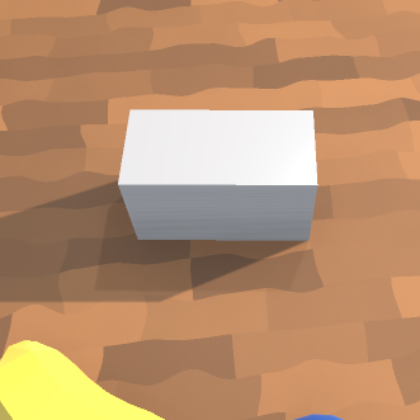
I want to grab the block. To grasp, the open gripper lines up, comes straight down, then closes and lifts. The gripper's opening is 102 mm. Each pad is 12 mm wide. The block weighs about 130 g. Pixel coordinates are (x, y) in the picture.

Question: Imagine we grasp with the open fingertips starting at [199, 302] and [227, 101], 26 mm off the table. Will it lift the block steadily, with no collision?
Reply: Yes
